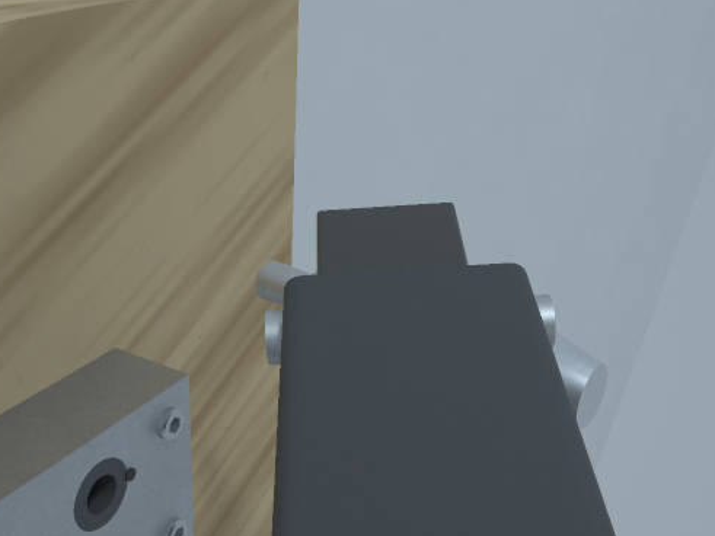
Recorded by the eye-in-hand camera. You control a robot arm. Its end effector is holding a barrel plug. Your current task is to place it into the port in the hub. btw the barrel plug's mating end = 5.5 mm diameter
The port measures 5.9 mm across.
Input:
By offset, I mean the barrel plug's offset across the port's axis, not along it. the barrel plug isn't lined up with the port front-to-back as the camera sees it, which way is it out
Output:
back, away from the camera
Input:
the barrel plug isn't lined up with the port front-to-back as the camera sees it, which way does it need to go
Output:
forward, toward the camera
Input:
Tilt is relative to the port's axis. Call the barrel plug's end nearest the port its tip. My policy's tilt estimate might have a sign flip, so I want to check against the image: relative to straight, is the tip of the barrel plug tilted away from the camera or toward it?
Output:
The tip is tilted away from the camera.
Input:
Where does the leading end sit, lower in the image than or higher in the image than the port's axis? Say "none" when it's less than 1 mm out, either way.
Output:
higher
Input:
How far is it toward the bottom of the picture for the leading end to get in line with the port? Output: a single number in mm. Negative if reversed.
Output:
35.5
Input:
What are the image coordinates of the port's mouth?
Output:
[101, 494]
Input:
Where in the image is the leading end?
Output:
[264, 278]
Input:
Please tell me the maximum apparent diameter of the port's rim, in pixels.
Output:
44
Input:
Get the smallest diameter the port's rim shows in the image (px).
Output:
24
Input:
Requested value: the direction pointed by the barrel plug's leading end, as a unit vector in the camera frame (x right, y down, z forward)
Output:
[-0.78, -0.30, 0.56]
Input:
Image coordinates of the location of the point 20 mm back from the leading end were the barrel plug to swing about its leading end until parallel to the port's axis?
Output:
[393, 316]
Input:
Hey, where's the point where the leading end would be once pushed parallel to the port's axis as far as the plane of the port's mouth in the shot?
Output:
[201, 259]
